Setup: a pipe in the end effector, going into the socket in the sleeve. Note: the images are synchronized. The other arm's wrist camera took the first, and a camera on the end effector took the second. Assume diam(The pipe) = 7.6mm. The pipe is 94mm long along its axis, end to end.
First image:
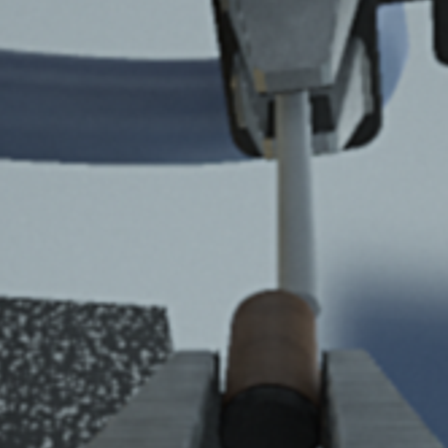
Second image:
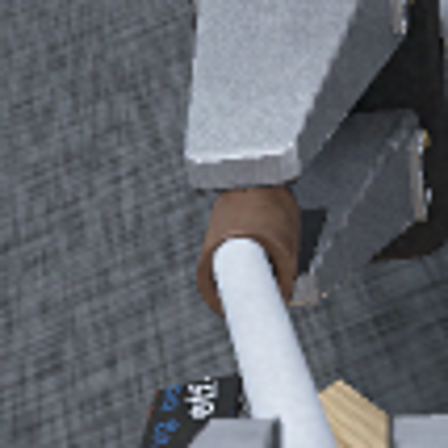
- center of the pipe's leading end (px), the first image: [298, 309]
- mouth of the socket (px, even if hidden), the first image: [273, 326]
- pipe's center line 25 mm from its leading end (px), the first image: [296, 230]
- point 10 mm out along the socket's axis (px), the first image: [274, 298]
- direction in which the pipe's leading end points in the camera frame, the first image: [0.01, 0.64, -0.77]
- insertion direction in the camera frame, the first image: [0.00, 0.50, -0.86]
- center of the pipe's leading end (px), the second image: [240, 263]
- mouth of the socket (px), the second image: [246, 278]
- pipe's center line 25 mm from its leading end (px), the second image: [260, 327]
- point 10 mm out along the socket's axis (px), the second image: [242, 303]
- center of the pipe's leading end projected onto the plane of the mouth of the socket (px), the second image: [242, 250]
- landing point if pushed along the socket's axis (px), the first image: [299, 325]

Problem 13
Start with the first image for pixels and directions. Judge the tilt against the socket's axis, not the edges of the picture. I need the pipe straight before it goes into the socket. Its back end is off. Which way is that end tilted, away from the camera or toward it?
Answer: Toward the camera.

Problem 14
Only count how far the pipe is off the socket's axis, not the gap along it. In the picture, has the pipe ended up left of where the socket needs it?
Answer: No

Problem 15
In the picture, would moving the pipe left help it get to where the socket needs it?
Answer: Yes

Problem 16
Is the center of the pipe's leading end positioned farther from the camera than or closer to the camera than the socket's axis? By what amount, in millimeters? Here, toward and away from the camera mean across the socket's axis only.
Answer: 0.1 mm closer

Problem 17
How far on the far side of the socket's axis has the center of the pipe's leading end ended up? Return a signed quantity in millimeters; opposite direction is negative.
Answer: -0.1
